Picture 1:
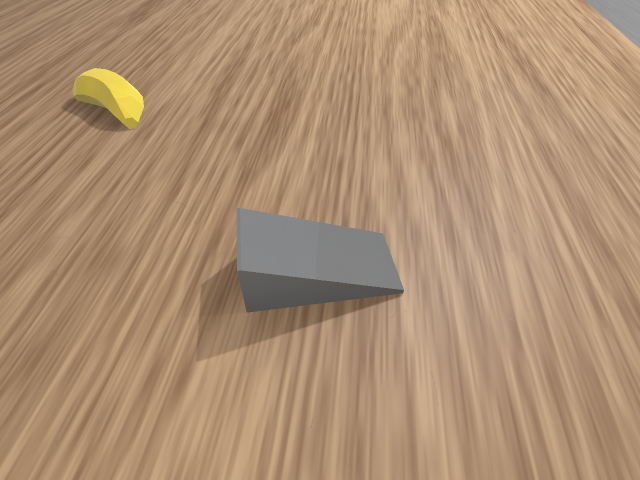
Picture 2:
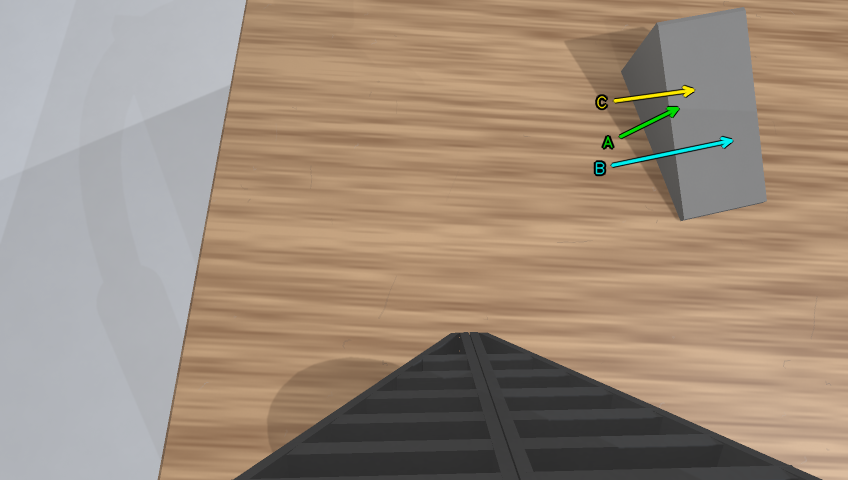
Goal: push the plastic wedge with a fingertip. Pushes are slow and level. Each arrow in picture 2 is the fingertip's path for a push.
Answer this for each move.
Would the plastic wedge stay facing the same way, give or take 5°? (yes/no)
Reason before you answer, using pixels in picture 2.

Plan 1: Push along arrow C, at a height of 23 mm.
Center of mass: [694, 100]
Path: [615, 100] to [692, 90]
The line of the push goes through the center of mass.
That leaves almost no lever to turn it.
Answer: yes
